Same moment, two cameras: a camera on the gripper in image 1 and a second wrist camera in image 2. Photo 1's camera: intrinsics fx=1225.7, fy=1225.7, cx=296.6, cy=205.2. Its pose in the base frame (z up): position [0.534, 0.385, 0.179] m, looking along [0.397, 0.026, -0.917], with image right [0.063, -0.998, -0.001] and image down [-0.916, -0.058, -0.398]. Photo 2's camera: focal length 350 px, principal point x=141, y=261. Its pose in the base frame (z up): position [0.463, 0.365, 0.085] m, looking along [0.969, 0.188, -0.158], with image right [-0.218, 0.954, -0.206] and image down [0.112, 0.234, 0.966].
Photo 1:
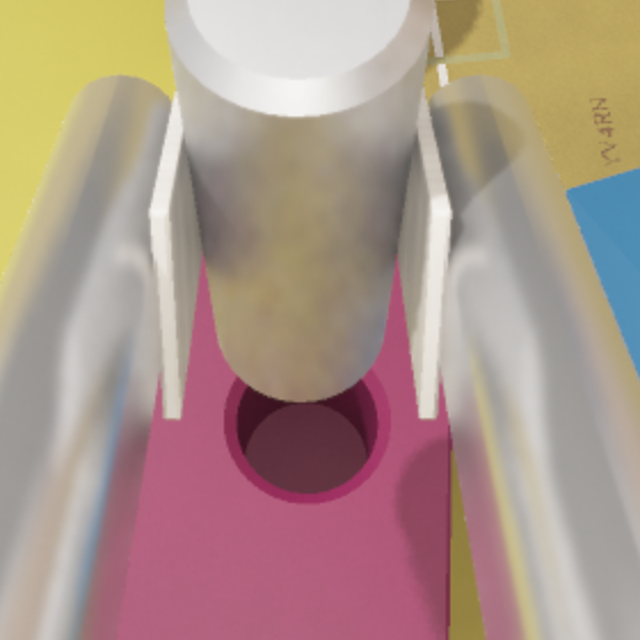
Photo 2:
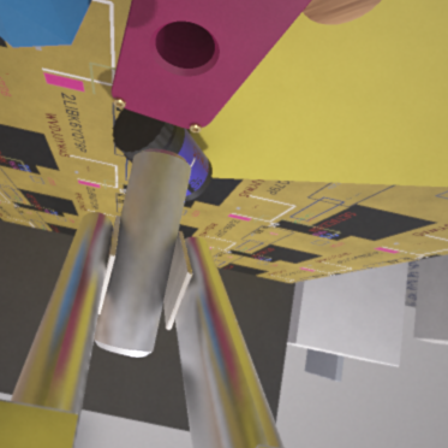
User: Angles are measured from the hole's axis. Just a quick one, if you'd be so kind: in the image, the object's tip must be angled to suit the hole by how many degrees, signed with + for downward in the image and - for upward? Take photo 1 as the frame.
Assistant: -5°
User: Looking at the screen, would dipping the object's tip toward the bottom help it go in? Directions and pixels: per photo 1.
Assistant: No
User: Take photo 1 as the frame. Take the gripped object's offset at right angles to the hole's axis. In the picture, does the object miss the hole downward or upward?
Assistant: It misses upward in the picture.
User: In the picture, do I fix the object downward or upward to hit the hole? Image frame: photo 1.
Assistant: Fix it downward in the picture.
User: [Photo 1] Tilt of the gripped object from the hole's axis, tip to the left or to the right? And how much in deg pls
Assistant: 0°
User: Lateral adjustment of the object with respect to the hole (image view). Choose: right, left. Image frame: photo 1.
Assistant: Right
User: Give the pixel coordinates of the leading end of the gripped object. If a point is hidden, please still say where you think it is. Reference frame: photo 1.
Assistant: x=300, y=326
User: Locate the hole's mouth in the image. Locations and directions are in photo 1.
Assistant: x=307, y=419
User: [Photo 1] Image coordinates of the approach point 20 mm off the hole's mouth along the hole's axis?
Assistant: x=308, y=387
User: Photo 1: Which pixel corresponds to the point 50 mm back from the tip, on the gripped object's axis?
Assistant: x=299, y=122
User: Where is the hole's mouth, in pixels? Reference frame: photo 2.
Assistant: x=183, y=51
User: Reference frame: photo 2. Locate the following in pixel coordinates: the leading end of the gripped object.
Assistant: x=163, y=159
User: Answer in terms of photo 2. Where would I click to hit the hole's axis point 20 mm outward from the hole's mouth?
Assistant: x=173, y=97
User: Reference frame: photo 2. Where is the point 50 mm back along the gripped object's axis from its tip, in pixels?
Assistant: x=134, y=292
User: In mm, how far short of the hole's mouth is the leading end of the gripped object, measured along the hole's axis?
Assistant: 44.2 mm
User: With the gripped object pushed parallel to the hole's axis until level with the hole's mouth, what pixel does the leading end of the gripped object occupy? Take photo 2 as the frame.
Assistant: x=185, y=54
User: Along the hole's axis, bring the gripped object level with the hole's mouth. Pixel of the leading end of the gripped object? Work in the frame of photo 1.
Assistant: x=300, y=410
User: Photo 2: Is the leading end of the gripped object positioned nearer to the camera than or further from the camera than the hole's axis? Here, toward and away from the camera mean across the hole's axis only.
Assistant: Further
